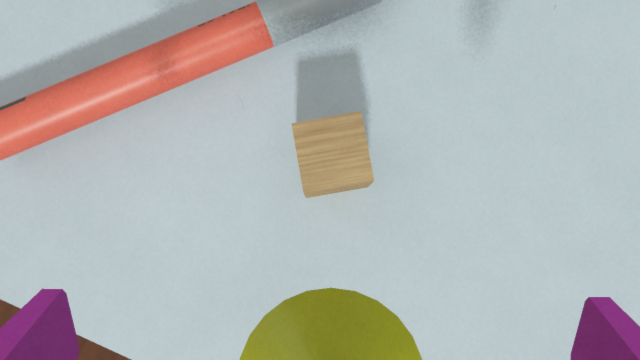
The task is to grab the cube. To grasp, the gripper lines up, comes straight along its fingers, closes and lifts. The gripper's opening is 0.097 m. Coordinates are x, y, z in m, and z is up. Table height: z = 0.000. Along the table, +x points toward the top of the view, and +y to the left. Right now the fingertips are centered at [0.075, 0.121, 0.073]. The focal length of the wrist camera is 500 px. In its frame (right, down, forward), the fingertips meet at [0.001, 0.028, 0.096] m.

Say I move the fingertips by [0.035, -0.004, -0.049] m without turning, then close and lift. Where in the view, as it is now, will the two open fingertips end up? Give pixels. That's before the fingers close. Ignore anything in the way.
[174, 171] and [500, 175]

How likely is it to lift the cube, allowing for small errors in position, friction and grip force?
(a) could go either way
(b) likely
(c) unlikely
c
